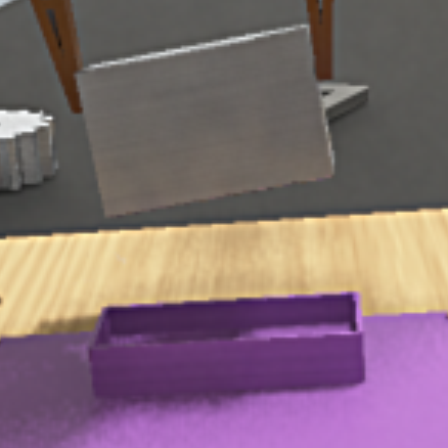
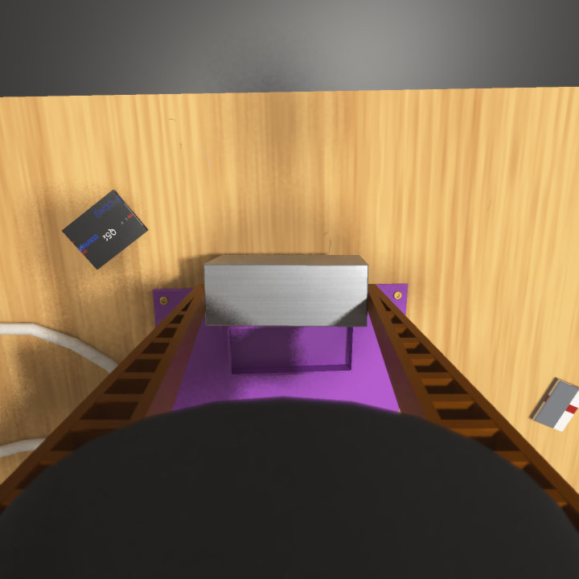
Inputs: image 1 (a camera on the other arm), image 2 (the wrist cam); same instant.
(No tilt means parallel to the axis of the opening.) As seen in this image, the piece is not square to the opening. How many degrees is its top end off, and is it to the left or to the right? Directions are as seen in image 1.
6 degrees, to the left
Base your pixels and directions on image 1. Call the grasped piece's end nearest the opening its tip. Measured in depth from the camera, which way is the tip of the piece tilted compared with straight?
Toward the camera
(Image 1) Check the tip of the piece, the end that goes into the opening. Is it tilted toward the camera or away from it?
Toward the camera
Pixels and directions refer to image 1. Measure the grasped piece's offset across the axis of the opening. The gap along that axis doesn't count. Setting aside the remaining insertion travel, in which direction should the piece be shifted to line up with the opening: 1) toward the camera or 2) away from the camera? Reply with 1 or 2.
1
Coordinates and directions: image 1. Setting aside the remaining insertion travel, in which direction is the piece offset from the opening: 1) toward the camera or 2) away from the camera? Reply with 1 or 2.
2
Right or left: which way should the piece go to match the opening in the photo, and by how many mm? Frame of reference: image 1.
Left, 1.6 mm
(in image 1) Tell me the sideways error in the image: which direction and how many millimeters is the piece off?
Right, 1.6 mm
